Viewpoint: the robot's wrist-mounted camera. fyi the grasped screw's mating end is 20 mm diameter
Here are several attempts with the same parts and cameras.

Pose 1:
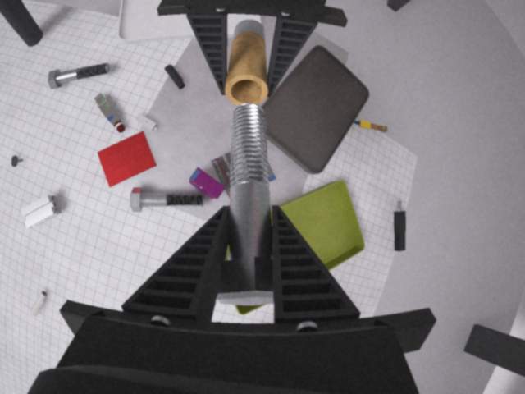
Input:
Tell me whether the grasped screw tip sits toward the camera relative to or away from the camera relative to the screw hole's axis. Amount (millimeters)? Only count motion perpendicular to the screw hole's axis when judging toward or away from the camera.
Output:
4.3 mm toward

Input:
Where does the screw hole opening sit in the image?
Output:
(246,91)

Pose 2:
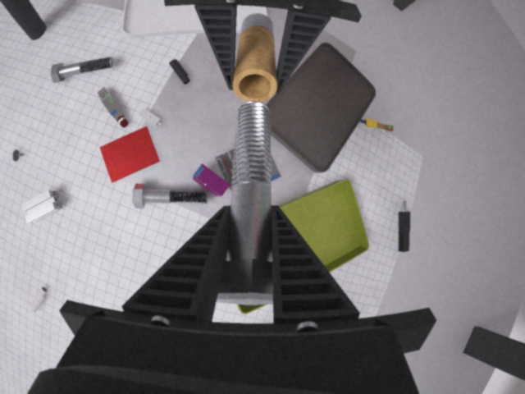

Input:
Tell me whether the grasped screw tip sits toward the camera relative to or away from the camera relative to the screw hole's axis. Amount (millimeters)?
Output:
0.0 mm

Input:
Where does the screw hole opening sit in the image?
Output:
(254,86)

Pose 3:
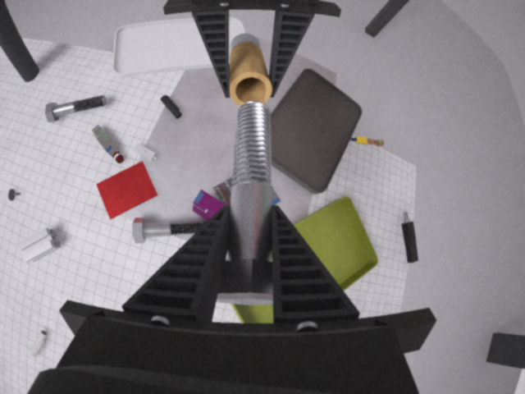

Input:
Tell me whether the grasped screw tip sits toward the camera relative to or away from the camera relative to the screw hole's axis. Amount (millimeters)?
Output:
1.8 mm toward

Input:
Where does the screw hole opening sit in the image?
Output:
(250,90)

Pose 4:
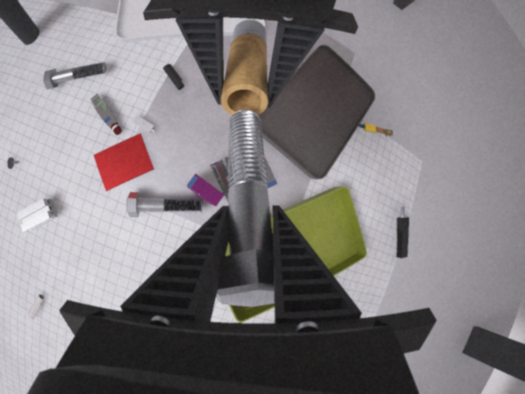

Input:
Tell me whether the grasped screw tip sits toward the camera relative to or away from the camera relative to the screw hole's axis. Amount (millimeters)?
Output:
7.1 mm away

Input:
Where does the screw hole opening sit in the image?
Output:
(244,102)

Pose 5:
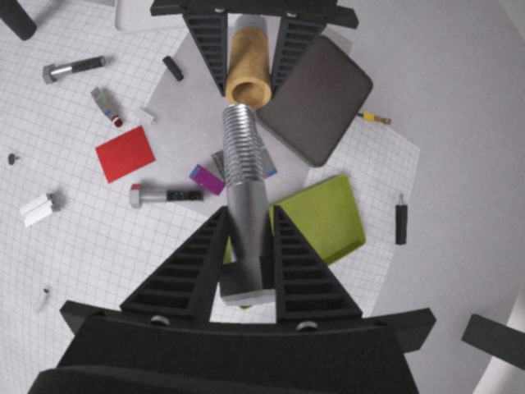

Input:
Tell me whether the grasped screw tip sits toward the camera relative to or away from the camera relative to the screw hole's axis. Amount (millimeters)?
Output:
0.8 mm away

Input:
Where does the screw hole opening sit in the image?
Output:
(248,94)

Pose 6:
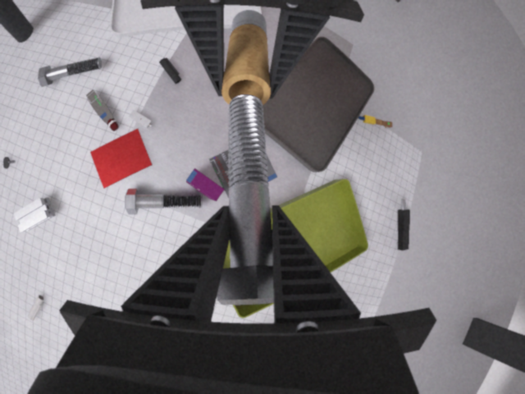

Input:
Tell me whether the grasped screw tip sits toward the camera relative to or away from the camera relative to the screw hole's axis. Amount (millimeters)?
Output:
0.0 mm

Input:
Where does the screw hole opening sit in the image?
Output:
(246,93)

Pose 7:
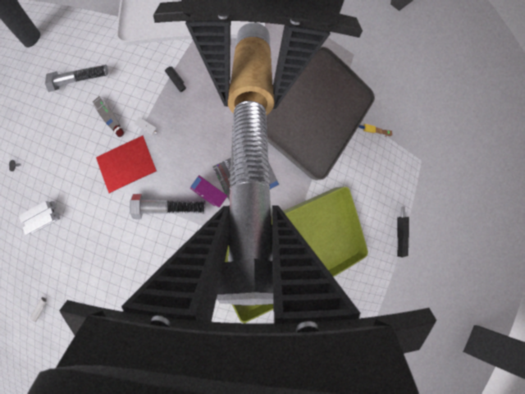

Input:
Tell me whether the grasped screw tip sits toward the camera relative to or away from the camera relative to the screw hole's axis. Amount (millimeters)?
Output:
3.7 mm toward

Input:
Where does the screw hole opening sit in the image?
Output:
(250,103)

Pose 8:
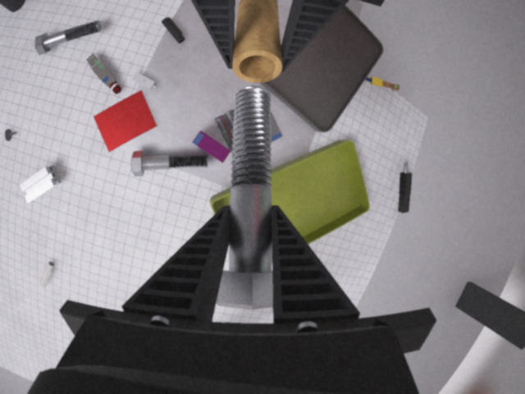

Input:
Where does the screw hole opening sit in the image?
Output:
(257,67)
